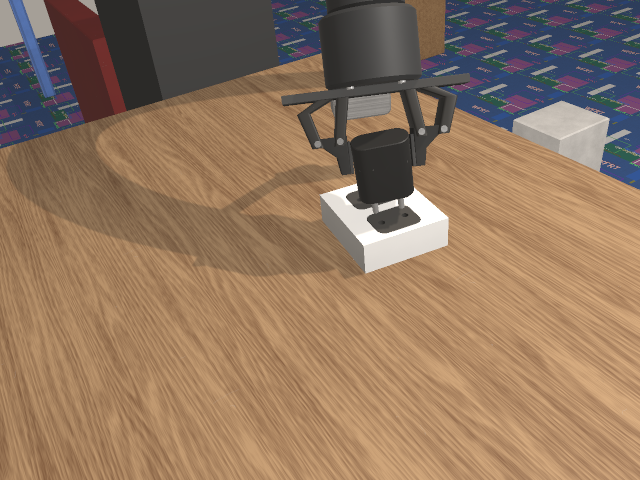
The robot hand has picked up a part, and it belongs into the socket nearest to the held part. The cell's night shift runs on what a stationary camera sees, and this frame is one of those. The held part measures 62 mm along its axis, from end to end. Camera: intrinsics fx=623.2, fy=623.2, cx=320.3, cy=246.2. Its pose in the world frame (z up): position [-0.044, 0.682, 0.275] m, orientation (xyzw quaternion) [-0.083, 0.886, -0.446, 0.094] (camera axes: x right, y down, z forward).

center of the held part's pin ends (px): [388, 209]
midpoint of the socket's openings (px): [393, 218]
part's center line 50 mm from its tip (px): [381, 153]
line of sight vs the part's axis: 50.3°
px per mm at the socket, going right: 1.4
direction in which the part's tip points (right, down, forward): [0.17, 0.72, 0.67]
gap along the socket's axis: 4.0 mm
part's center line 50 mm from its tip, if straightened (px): [386, 148]
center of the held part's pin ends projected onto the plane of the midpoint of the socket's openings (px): [388, 214]
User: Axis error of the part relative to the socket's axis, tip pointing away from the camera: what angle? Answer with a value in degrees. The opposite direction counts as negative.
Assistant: 7.0
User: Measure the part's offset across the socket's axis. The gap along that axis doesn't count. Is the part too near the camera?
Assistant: No
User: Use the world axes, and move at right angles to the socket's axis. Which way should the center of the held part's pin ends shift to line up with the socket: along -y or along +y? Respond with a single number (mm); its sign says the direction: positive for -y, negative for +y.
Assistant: -5.7
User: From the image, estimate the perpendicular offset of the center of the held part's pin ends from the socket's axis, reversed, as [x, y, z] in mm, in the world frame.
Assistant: [-4.1, 5.7, 0.0]
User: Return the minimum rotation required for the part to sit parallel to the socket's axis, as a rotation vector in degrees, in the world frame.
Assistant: [8, -3, 0]
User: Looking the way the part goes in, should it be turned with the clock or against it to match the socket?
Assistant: Against it
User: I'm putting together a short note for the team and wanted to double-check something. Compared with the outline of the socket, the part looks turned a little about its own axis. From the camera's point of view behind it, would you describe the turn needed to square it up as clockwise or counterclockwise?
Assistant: Counterclockwise
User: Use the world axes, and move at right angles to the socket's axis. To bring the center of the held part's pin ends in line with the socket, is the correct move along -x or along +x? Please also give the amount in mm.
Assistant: -x, 4.1 mm
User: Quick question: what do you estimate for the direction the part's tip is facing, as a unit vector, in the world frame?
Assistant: [-0.05, -0.13, -0.99]
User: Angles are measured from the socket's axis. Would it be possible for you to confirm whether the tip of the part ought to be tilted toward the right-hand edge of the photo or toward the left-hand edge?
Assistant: It ought to be tilted toward the left-hand edge.
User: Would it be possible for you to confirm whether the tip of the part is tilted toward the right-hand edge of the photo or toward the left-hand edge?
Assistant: It is tilted toward the right-hand edge.
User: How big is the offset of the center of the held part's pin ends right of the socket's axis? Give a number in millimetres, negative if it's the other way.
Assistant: -3.1
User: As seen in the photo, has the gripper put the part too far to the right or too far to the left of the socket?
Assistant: It has put it too far to the left.
